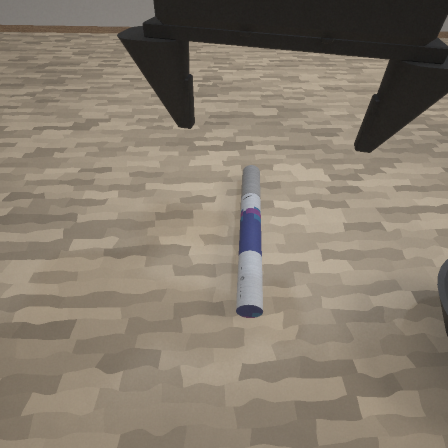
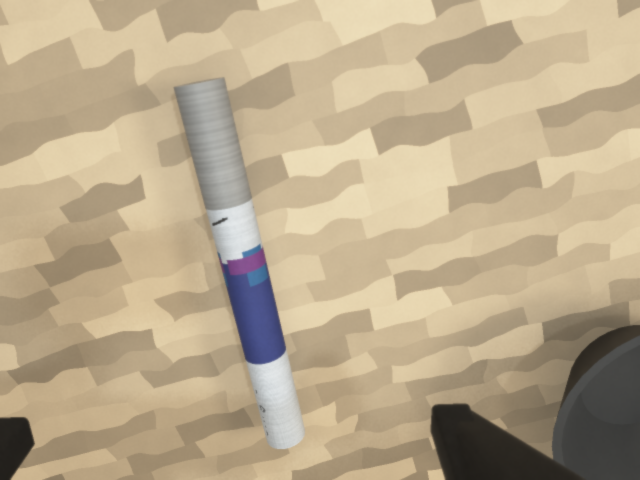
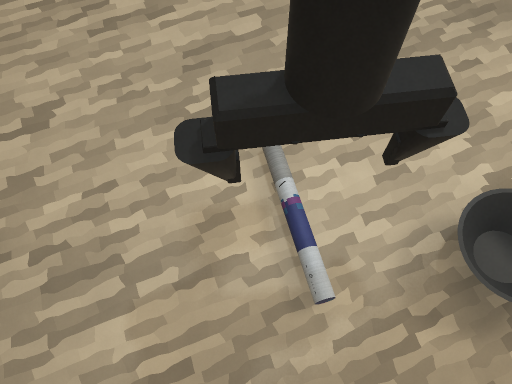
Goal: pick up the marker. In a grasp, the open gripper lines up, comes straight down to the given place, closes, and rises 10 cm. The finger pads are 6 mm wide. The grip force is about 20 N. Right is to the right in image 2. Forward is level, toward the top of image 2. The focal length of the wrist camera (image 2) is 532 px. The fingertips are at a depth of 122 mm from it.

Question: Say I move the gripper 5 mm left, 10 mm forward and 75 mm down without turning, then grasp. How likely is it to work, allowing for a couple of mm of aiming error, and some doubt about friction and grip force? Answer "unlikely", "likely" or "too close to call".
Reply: too close to call

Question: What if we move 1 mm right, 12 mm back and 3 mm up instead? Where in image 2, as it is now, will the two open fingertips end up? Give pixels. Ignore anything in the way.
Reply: (42, 479) and (435, 467)

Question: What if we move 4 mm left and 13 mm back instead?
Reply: (26, 474) and (410, 462)
